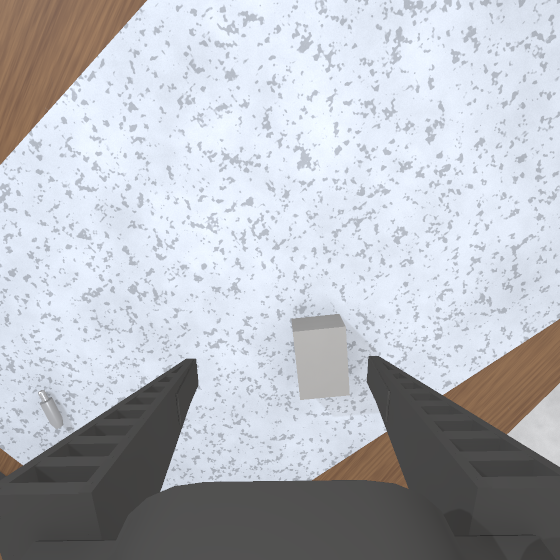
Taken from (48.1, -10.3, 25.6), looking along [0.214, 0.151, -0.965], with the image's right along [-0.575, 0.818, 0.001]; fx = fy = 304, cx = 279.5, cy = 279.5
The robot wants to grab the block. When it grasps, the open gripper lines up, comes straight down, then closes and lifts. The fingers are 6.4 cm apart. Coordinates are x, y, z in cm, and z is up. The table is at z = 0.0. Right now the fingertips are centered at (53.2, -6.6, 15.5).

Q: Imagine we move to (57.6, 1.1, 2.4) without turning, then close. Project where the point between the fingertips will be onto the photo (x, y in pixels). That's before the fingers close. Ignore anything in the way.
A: (324, 370)

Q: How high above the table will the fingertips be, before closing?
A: 2.4 cm

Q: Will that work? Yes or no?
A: Yes
